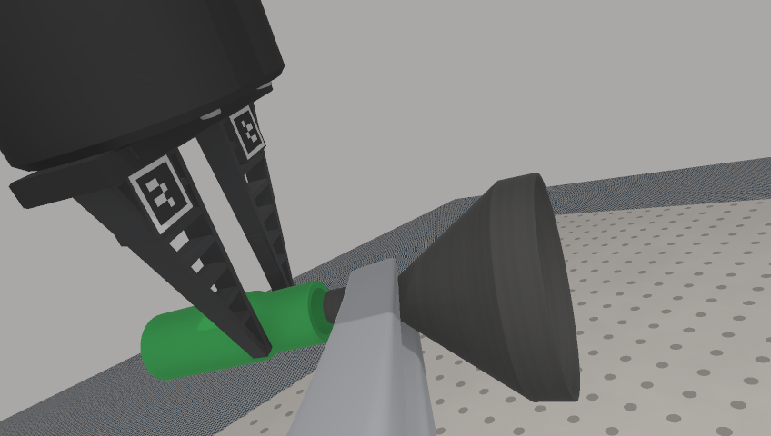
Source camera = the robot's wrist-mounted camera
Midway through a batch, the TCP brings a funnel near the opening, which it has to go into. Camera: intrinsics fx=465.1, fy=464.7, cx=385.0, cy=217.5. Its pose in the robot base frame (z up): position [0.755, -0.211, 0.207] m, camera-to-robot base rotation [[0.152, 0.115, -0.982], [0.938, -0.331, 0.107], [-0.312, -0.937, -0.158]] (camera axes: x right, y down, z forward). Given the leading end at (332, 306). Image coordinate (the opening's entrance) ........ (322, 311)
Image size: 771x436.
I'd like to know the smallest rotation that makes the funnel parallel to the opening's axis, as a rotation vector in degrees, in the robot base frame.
[3, -1, 9]
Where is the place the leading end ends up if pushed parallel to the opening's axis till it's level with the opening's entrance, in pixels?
(320, 309)
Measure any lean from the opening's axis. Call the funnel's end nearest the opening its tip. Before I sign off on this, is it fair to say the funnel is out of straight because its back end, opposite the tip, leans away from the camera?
No
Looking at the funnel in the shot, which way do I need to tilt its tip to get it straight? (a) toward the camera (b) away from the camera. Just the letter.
a
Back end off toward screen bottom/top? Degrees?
Toward screen bottom, 5°
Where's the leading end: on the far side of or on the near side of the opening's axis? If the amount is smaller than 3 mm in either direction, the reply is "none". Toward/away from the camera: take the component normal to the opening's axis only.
none
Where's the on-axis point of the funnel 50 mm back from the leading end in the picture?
(481, 290)
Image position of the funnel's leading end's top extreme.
(330, 289)
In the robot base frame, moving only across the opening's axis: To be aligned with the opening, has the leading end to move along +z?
no
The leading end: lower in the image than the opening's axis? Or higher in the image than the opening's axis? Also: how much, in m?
higher, 0.001 m
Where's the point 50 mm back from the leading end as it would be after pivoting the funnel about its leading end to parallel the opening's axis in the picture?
(482, 272)
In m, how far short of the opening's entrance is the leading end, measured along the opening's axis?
0.004 m
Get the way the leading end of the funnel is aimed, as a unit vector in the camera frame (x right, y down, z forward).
[-0.89, 0.17, 0.42]
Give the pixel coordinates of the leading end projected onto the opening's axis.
(334, 308)
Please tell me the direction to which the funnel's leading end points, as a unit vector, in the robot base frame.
[-0.53, -0.85, 0.05]
